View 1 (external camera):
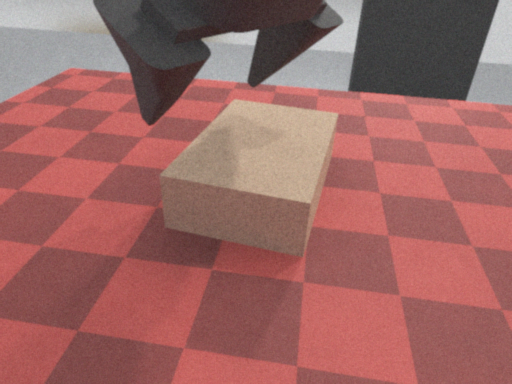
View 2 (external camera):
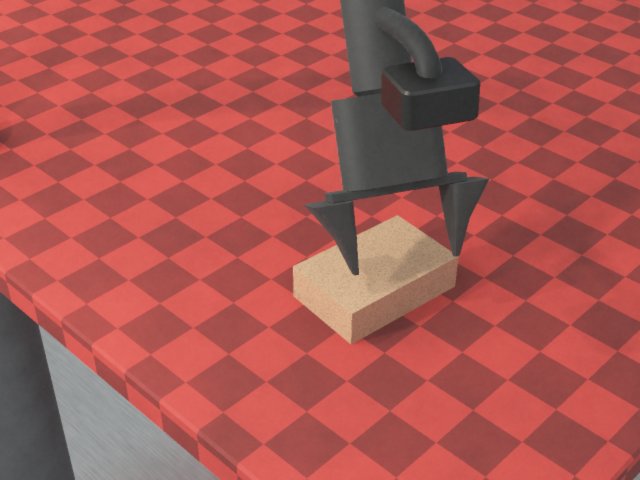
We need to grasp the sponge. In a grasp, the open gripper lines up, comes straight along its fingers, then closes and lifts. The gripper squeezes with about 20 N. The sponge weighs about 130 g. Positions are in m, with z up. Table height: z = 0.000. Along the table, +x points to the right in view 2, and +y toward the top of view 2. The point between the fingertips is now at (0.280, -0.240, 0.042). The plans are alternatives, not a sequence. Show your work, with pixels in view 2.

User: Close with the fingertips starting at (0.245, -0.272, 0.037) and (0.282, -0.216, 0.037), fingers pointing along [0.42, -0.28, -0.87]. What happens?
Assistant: Open fingertips: (355, 302) and (407, 249)
Their height above the table: 0.037 m
Way in: clear.
Between the pads: nothing. They close 0.011 m short of it.
Answer: The fingers miss it, and close on air.

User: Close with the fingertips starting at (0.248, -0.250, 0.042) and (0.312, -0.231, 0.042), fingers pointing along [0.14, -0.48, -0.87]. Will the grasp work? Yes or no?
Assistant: Open fingertips: (358, 274) and (453, 256)
Their height above the table: 0.042 m
Way in: clear.
Between the pads: nothing. They close 0.017 m short of it.
Answer: No
